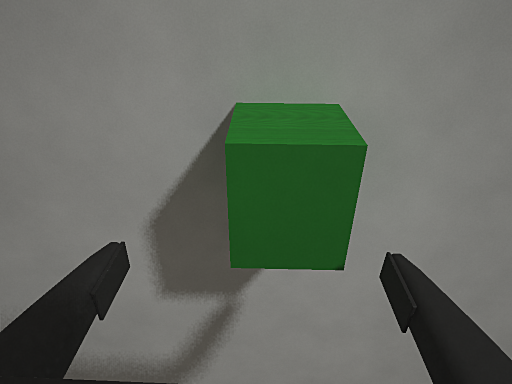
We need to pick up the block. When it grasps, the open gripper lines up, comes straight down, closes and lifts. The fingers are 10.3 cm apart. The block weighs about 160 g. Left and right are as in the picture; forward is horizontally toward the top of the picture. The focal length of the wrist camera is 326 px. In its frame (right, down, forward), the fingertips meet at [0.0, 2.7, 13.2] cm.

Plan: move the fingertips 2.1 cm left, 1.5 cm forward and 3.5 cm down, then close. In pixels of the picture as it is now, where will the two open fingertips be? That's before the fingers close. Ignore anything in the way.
[104, 179] and [322, 188]

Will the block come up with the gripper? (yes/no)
no
